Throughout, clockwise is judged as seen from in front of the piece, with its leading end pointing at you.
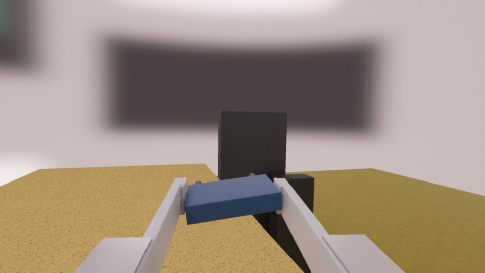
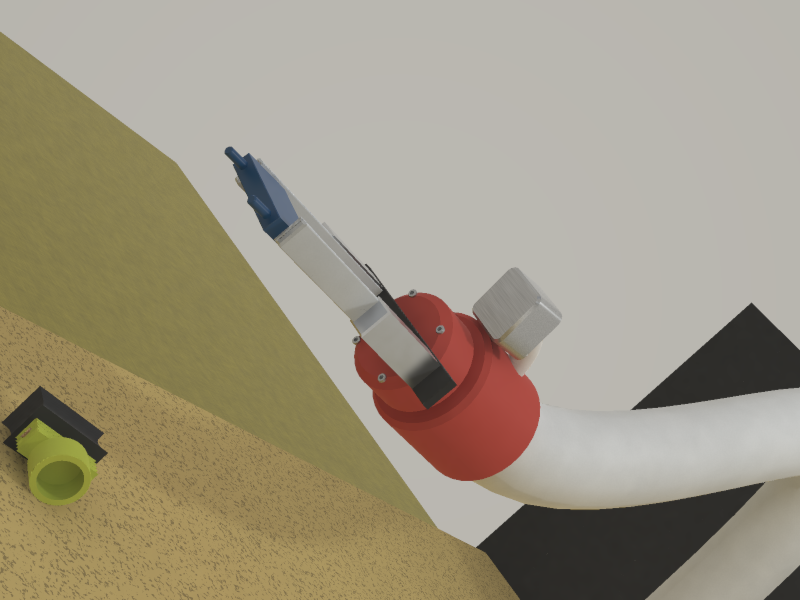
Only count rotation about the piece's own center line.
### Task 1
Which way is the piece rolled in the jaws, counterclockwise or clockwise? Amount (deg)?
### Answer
Clockwise, 7 degrees

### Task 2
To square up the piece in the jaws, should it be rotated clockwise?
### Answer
No
